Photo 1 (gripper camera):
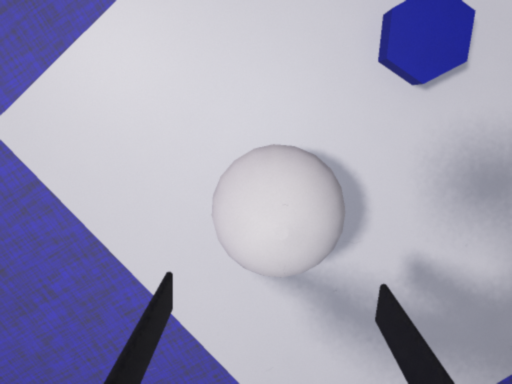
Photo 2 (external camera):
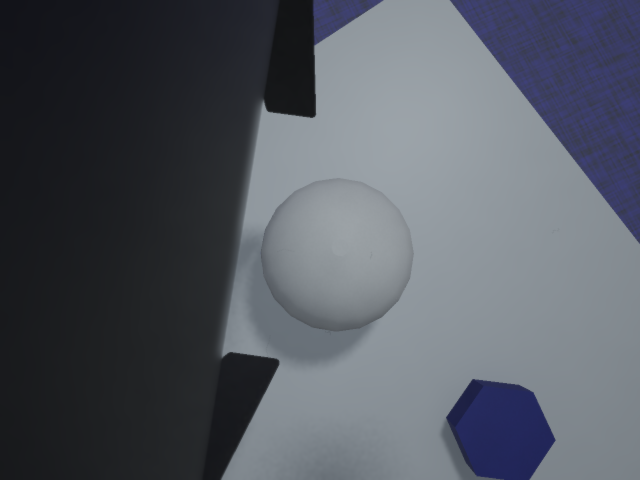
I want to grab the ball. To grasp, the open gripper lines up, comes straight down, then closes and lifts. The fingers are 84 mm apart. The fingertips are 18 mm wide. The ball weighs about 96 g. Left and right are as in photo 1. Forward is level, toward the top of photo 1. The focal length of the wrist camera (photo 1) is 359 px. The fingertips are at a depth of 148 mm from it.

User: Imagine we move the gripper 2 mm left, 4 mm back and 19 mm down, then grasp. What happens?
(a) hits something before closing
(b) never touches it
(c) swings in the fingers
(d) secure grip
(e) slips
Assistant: e

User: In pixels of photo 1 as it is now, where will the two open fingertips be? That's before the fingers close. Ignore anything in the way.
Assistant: [179, 279] and [359, 289]
